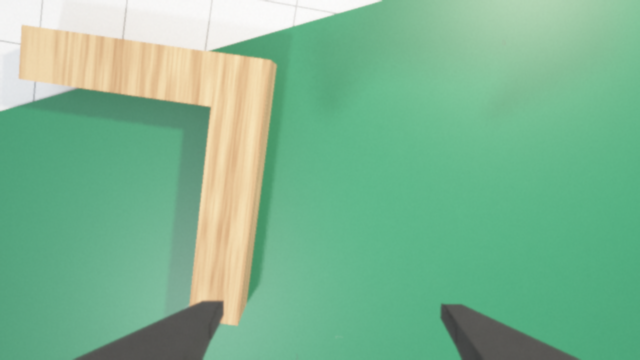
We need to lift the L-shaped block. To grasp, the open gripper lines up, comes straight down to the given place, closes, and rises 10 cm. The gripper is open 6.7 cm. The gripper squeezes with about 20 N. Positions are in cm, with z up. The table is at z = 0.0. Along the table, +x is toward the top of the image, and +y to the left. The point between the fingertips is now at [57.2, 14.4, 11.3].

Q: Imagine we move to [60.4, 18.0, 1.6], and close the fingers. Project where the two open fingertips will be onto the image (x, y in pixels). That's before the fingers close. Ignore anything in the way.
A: [187, 166] and [324, 168]

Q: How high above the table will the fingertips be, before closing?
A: 1.6 cm

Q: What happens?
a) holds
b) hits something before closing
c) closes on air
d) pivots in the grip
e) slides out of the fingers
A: a

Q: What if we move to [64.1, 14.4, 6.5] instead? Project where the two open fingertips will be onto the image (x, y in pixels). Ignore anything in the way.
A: [244, 86] and [418, 88]

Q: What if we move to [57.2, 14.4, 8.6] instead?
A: [239, 277] and [423, 280]

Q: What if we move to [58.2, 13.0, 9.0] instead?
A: [276, 254] and [467, 257]

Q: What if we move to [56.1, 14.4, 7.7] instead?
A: [242, 297] and [416, 300]

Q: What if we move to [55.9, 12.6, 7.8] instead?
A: [289, 303] and [465, 306]

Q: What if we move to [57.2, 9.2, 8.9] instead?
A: [381, 281] and [570, 284]

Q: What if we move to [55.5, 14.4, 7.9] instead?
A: [243, 314] and [418, 317]
